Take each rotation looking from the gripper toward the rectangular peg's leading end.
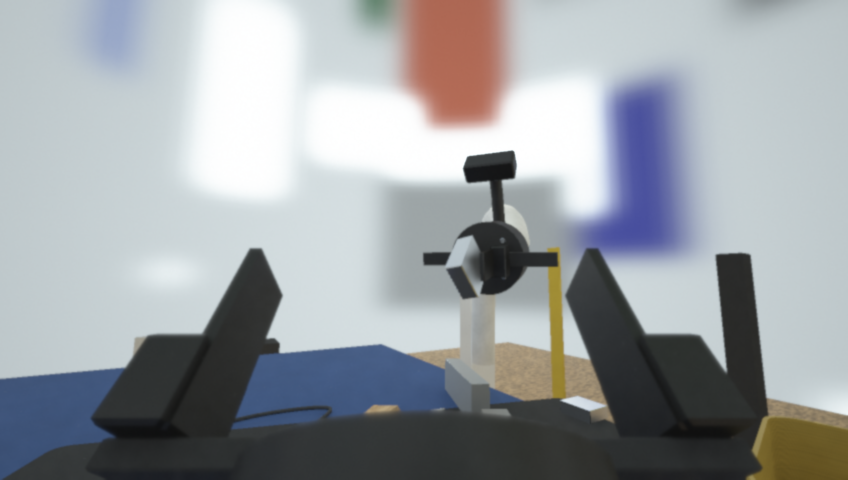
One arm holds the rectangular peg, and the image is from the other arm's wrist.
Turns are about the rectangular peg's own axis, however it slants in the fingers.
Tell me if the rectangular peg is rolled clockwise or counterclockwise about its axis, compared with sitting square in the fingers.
Clockwise
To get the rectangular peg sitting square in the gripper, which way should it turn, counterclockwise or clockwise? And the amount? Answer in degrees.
Counterclockwise, 13°
